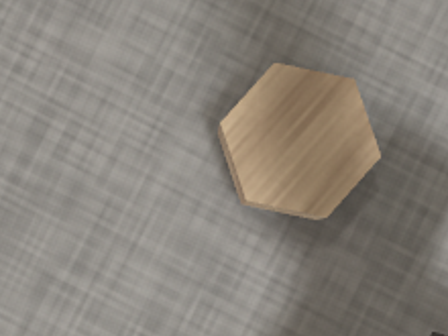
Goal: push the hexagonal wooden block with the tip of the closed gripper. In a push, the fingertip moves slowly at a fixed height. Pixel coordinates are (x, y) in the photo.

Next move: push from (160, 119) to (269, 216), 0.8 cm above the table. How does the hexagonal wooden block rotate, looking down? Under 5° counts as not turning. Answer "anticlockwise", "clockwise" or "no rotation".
anticlockwise
